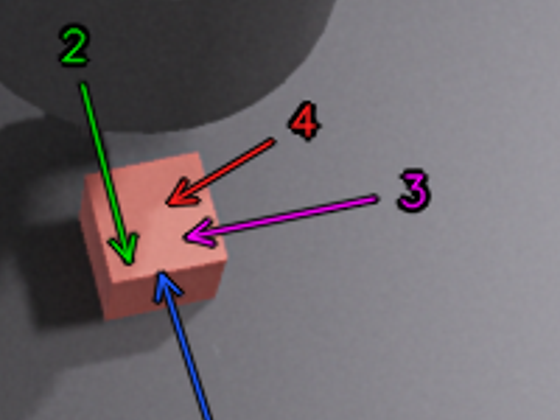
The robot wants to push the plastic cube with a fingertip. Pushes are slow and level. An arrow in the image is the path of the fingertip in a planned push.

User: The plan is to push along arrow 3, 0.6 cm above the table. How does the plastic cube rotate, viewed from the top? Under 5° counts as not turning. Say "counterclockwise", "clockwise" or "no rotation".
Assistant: no rotation
